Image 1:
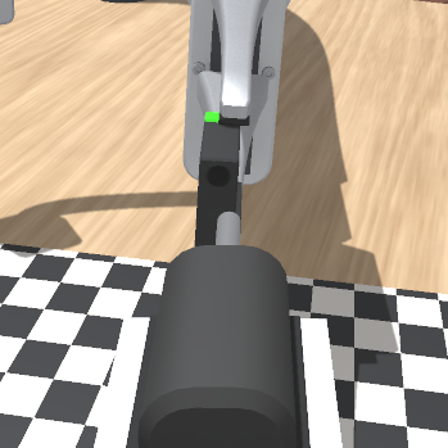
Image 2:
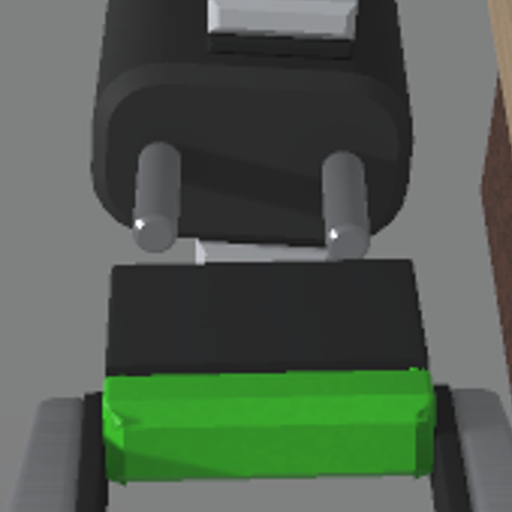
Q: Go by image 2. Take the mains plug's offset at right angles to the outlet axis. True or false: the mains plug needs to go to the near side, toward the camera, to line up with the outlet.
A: True
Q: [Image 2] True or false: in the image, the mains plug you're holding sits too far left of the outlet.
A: True
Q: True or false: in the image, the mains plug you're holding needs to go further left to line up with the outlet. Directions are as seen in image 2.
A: False
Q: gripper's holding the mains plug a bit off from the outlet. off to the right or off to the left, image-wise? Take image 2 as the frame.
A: to the left
